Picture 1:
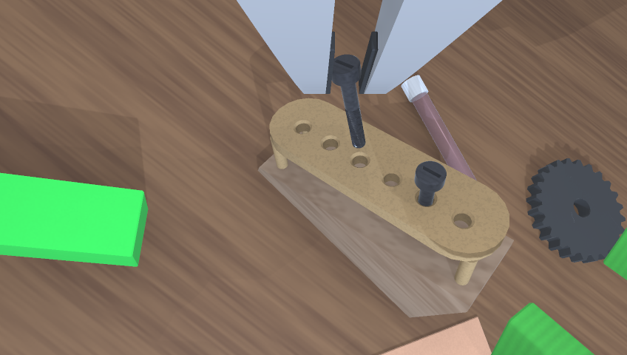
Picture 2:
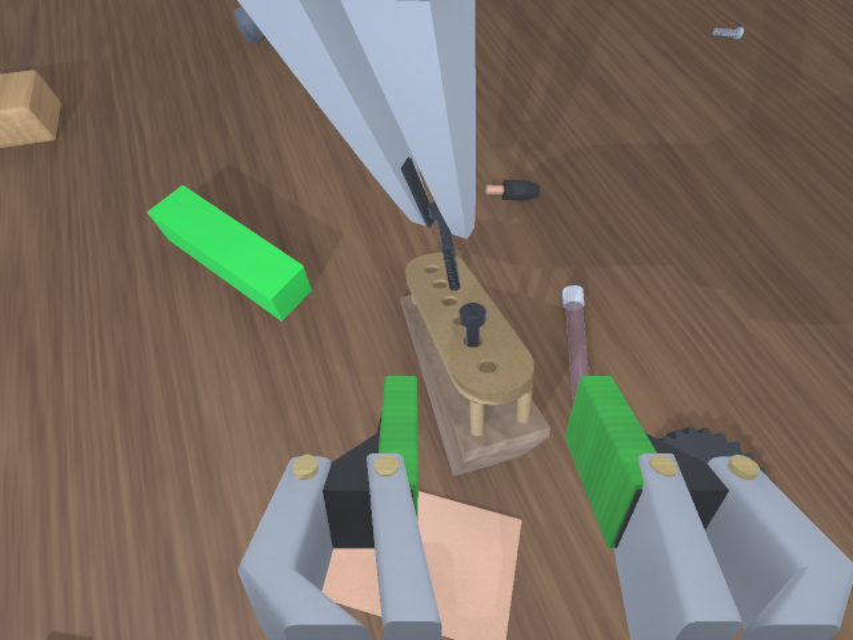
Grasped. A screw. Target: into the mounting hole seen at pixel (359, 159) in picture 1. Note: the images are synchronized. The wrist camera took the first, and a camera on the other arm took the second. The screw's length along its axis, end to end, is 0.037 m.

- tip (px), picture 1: (358, 143)
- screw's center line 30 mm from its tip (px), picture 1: (347, 82)
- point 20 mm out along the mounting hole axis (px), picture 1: (359, 121)
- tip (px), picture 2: (455, 287)
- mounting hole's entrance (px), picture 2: (449, 300)
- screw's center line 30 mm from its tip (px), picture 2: (443, 222)
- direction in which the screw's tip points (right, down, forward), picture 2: [0.20, 0.81, 0.56]
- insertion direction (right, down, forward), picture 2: [0.10, 0.79, 0.61]
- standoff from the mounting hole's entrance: 3.5 mm
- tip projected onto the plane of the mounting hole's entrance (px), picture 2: (455, 294)
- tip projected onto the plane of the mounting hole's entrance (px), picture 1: (359, 149)

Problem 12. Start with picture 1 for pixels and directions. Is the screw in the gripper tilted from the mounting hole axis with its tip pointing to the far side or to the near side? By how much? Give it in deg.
far side, 1°

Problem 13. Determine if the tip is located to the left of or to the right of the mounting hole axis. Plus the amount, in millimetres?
left, 0.3 mm

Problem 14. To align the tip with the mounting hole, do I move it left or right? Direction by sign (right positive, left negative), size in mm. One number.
0.3

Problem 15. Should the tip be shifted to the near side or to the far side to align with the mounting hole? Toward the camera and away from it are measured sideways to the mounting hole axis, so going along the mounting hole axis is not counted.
near side

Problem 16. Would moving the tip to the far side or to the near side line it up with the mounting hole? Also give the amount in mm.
near side, 4.8 mm

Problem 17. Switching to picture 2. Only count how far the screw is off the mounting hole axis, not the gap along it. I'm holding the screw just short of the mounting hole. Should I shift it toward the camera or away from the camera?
I should shift it toward the camera.

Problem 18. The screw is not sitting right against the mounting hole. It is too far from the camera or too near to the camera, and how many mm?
Too far from the camera, by 4.1 mm.
